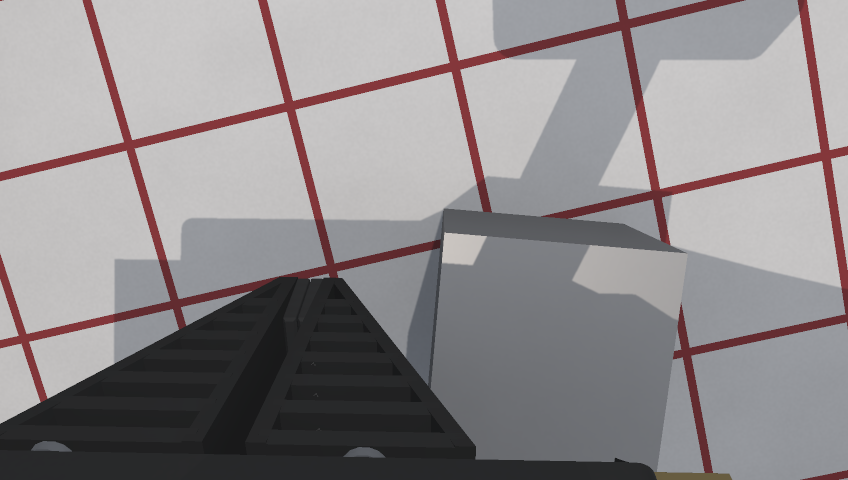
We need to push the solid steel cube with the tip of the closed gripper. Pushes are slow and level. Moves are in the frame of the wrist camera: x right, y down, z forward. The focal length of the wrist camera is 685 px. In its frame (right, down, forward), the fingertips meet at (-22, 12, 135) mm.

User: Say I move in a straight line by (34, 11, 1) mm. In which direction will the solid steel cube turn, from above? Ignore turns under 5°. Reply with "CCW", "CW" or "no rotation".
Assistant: CCW
